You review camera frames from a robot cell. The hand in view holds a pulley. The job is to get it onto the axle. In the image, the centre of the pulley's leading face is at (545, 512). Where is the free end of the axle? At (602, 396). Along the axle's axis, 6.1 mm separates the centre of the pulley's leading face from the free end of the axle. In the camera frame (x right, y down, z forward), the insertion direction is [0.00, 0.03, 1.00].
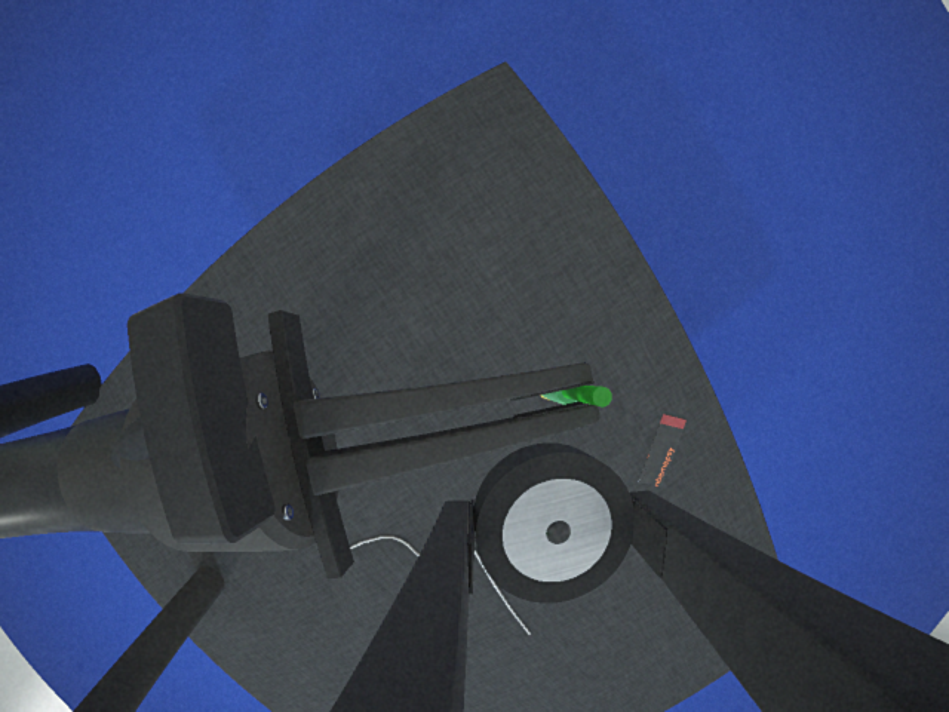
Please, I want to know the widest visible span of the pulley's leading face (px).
143 px

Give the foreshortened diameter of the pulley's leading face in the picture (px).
129 px

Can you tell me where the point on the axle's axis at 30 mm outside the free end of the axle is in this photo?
(646, 404)

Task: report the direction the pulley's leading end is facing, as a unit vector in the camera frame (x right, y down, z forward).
[-0.05, 0.03, 1.00]

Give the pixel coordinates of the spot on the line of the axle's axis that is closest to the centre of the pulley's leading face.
(609, 398)

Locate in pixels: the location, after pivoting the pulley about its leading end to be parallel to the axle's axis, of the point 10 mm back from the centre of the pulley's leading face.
(551, 526)

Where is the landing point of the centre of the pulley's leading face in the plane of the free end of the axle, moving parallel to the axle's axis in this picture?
(541, 504)

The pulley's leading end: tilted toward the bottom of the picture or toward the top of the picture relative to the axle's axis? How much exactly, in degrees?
0°

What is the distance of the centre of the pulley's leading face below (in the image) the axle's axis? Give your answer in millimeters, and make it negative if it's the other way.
27.5

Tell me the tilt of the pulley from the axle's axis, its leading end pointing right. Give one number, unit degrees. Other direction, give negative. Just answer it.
-3

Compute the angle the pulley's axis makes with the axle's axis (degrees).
3°
